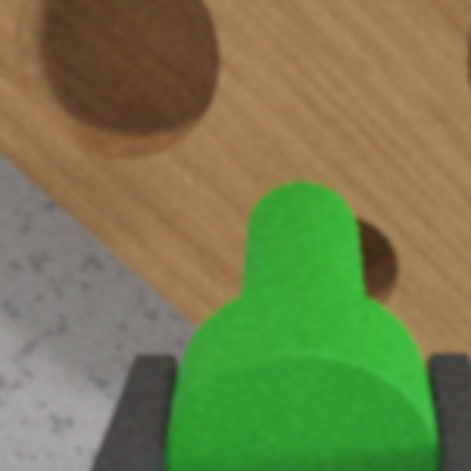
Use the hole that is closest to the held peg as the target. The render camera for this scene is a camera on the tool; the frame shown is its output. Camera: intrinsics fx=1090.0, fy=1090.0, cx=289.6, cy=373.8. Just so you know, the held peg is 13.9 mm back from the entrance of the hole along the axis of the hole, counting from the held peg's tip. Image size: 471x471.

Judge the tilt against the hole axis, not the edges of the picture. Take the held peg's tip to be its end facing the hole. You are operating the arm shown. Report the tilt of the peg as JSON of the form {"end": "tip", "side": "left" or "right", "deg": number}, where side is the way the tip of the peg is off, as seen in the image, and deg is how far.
{"end": "tip", "side": "left", "deg": 3}
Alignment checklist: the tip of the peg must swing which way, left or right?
right
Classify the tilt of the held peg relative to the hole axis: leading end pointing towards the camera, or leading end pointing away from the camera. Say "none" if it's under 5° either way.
towards
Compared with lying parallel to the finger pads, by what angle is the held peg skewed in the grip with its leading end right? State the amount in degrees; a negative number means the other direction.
0
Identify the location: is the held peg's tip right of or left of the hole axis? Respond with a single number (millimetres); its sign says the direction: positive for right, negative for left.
-6
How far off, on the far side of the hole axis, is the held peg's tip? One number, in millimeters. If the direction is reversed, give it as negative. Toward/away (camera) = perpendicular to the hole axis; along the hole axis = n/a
-10
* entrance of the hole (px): (342, 270)
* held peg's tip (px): (301, 233)
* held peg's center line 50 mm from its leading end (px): (302, 451)
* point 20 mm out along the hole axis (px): (341, 319)
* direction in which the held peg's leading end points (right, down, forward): [0.01, -0.55, 0.84]
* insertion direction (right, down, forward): [0.05, -0.43, 0.90]
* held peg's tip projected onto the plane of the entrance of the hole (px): (305, 204)
